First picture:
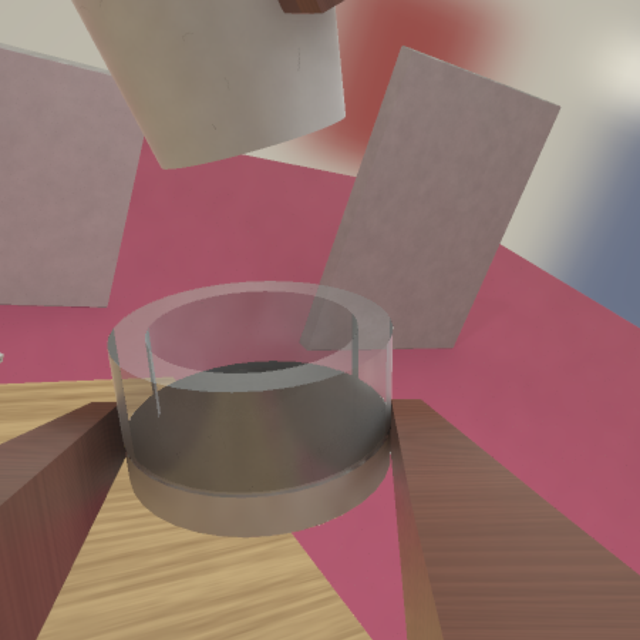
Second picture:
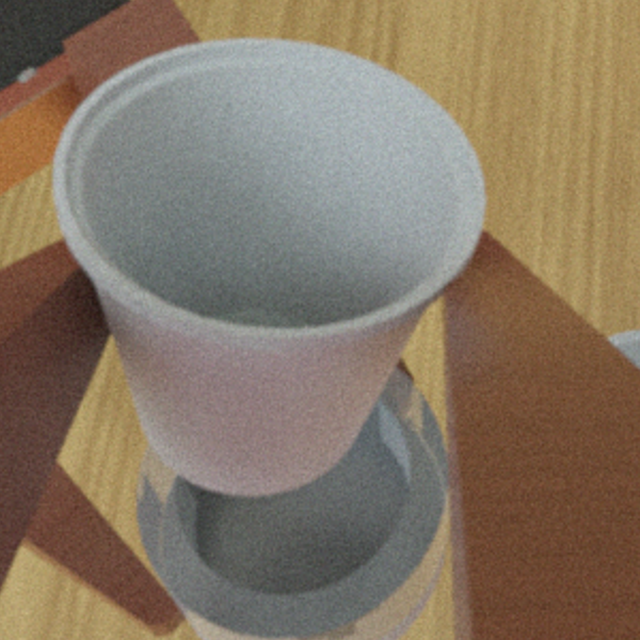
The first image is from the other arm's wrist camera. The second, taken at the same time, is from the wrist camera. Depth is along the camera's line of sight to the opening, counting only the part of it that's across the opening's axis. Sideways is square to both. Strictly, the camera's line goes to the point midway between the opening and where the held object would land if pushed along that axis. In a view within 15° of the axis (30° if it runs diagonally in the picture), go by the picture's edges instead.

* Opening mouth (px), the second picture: (293, 475)
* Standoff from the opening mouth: 30.7 mm
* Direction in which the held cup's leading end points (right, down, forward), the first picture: [0.24, 0.88, 0.40]
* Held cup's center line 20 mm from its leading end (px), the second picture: (264, 297)
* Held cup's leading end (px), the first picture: (253, 140)
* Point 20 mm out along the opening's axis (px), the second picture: (278, 420)
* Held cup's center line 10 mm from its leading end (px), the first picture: (233, 71)
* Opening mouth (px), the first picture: (253, 326)

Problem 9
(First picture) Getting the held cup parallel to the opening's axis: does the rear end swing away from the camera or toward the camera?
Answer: Toward

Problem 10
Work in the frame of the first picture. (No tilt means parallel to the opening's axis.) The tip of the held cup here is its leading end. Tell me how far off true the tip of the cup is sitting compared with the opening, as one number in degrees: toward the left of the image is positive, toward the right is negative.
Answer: -14°
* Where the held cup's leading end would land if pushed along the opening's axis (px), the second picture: (281, 483)
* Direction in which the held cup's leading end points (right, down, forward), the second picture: [-0.20, 0.72, 0.67]
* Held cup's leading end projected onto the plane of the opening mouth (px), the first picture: (266, 327)
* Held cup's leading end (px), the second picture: (253, 395)

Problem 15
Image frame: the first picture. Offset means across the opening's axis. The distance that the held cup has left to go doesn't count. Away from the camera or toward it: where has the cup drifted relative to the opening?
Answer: Toward it

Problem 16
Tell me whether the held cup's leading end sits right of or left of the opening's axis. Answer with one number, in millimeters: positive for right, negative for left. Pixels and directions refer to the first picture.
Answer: 2.1

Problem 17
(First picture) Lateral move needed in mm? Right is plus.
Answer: -2.1 mm
